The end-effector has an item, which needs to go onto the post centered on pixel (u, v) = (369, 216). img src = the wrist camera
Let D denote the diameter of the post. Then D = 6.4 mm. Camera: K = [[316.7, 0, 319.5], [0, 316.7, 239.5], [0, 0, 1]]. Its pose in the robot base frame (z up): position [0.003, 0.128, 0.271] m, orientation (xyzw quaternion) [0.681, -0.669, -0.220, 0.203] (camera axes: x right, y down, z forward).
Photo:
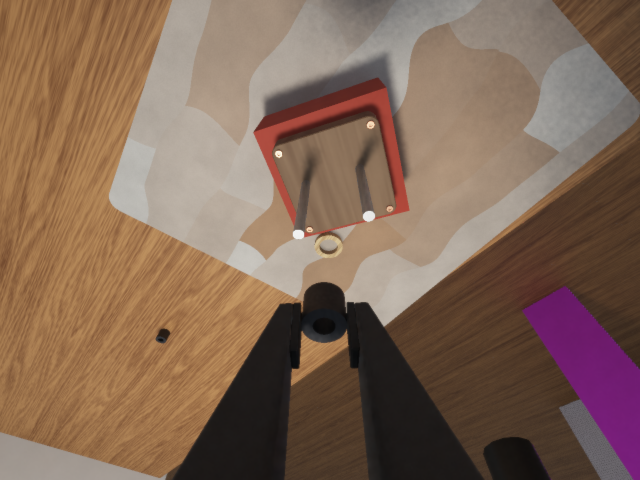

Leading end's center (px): [324, 298]
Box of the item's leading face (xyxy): [303, 281, 344, 313]
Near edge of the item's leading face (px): [321, 281]
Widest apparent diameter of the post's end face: 12 px
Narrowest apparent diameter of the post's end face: 10 px
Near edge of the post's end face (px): [368, 211]
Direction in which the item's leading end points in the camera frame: [0.01, -0.49, 0.87]
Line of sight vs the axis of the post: 31°
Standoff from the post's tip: 70.3 mm
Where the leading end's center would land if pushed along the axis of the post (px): [326, 199]
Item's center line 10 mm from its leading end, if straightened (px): [323, 321]
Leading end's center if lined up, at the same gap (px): [389, 318]

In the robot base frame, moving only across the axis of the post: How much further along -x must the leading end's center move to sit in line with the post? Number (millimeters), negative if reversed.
+9.3

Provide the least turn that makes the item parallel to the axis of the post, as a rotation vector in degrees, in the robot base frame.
[-1, -6, 0]

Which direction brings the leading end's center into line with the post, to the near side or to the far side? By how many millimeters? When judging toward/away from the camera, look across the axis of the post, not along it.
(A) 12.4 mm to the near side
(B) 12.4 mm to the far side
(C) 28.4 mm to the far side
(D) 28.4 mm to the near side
B

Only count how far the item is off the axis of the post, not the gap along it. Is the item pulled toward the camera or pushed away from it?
pulled

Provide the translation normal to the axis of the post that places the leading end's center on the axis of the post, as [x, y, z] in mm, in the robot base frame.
[-9.3, -22.8, 0.0]

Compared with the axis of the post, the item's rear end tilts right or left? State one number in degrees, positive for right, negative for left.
+1

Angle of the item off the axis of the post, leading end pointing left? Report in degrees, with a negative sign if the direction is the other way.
+1

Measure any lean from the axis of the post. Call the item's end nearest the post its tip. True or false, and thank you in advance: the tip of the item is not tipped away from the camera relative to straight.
False

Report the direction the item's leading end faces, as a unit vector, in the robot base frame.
[-0.10, 0.01, -0.99]
